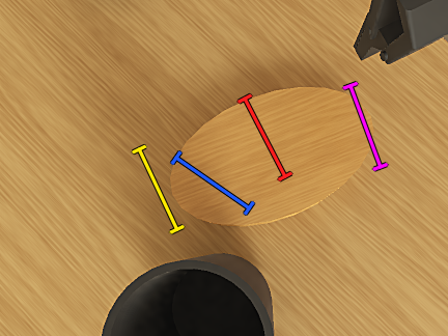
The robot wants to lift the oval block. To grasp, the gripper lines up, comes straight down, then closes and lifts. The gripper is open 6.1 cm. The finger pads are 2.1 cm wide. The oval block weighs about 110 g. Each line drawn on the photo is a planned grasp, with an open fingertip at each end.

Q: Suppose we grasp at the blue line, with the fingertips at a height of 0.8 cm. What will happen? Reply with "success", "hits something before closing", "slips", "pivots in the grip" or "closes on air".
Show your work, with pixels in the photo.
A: Open fingertips: (176, 157) and (249, 208)
Way in: a finger hits the oval block at (241, 220).
Answer: hits something before closing
